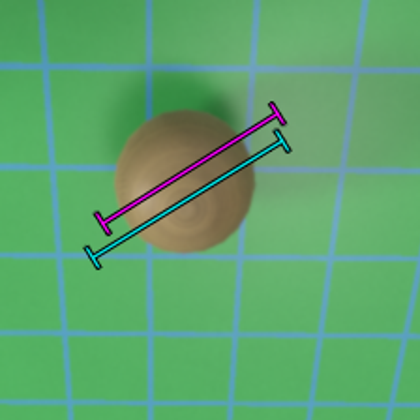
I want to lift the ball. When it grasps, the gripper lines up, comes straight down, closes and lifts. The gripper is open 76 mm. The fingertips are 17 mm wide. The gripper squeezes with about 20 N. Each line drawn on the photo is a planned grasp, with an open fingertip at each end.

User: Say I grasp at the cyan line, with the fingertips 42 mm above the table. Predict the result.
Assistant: It slips out of the fingers as they lift.
